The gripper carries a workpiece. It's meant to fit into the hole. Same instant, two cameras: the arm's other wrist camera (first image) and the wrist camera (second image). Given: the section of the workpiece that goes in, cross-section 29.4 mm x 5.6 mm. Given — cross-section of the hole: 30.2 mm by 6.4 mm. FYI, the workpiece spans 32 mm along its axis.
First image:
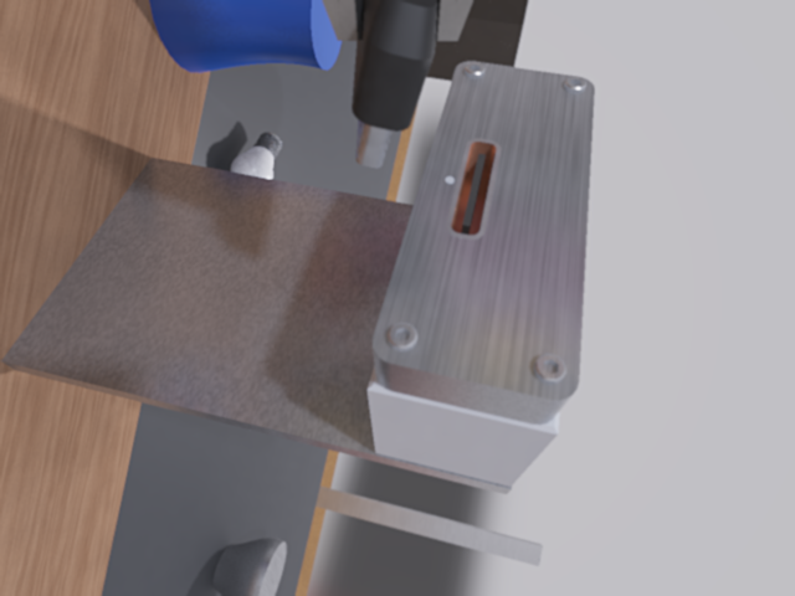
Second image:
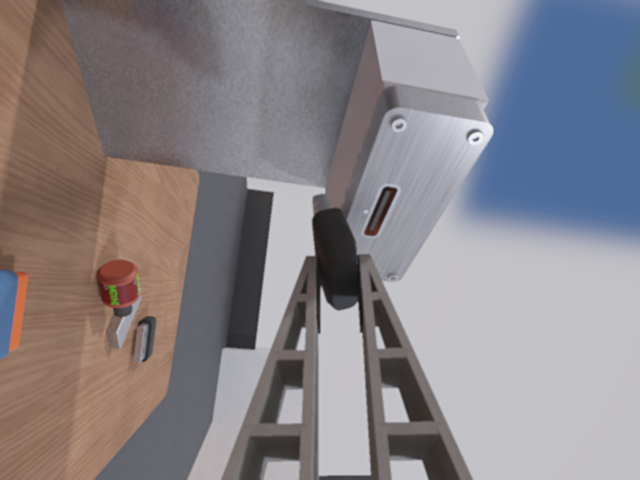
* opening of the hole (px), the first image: (475, 185)
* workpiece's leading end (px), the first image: (370, 123)
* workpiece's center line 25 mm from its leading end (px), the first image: (399, 7)
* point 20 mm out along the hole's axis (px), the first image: (488, 111)
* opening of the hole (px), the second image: (379, 212)
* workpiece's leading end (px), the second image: (321, 222)
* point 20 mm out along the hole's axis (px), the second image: (384, 251)
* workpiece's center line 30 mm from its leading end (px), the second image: (343, 283)
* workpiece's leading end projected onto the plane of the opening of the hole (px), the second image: (321, 201)
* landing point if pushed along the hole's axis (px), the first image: (372, 162)

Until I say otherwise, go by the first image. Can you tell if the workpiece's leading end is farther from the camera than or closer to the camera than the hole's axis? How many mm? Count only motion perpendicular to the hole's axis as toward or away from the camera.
farther, 6 mm

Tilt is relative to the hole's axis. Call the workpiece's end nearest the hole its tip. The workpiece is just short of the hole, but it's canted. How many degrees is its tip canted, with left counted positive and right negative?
+14°

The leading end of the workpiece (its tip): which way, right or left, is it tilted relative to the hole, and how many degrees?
Left, 14°

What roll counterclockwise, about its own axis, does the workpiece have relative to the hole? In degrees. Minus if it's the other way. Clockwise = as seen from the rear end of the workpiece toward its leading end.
14

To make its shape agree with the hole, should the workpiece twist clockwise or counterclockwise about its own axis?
clockwise

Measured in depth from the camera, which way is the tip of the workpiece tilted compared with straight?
Toward the camera

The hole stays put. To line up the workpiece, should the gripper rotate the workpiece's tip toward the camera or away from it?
Rotate the tip 4° away from the camera.

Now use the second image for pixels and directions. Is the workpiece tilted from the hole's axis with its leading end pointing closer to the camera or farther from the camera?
farther

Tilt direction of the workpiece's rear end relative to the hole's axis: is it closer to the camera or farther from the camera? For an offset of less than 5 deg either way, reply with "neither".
neither
